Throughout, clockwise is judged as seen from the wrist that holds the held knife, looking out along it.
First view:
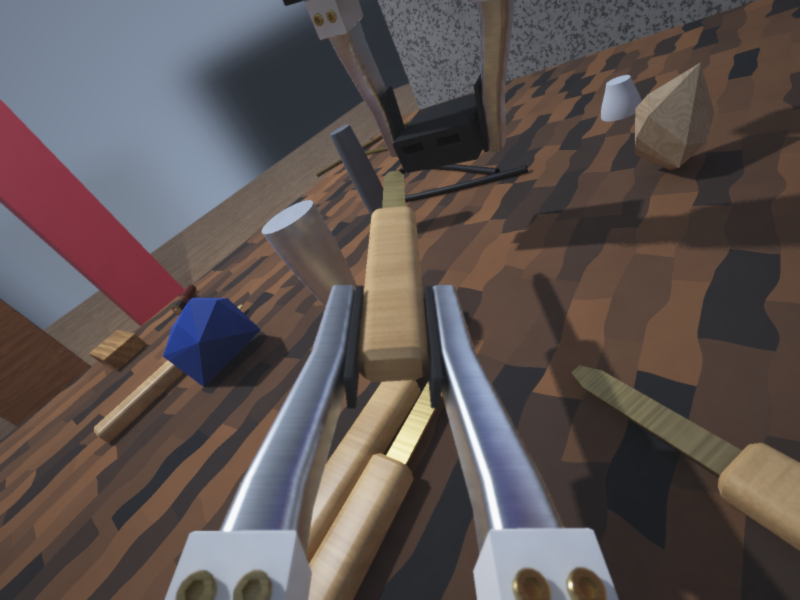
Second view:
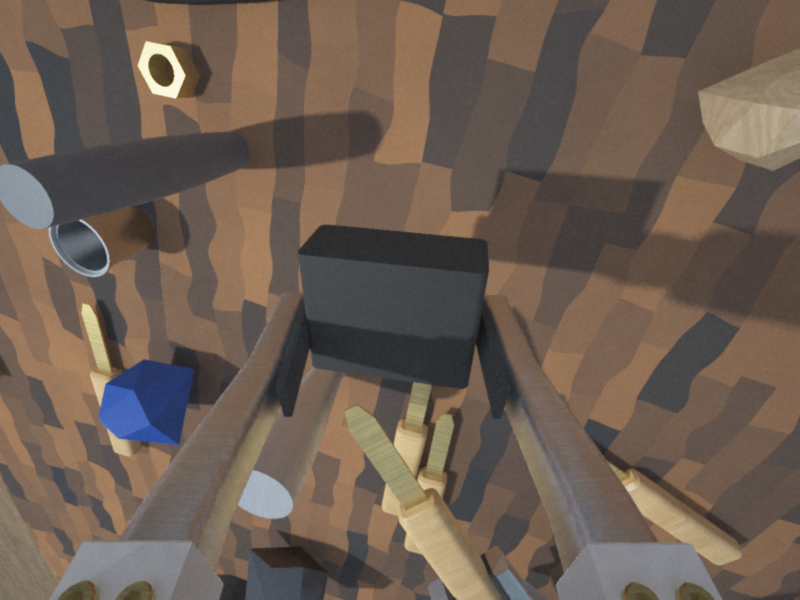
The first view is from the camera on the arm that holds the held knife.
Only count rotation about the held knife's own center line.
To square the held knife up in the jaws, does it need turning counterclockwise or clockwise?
Clockwise
